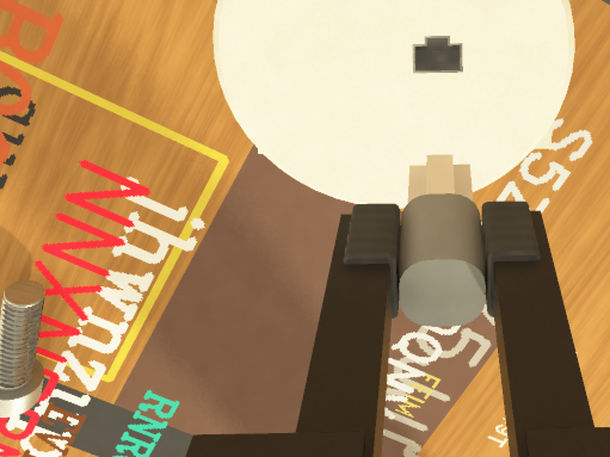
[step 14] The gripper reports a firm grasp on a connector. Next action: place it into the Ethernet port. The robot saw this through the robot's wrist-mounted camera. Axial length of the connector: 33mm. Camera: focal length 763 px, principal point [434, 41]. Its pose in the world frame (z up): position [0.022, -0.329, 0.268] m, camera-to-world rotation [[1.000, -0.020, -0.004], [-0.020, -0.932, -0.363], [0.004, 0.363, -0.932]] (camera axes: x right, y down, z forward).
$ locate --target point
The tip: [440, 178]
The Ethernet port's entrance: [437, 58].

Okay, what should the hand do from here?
It's lined up and straight, so slide it straight in.

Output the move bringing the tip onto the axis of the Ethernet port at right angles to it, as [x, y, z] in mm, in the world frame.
[0.0, 0.2, 0.0]

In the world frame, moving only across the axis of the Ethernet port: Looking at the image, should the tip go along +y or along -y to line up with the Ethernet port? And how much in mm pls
0 mm

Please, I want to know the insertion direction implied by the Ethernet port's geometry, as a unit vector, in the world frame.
[0.00, 0.00, -1.00]

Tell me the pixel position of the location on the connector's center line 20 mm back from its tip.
[441, 241]

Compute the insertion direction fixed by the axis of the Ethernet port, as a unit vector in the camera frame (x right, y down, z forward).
[0.00, -0.36, 0.93]

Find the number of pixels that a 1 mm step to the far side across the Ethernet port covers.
3.4

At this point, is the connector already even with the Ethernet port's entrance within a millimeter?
No

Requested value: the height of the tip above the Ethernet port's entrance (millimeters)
61 mm

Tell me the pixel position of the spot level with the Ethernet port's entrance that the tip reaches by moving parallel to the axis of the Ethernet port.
[437, 58]
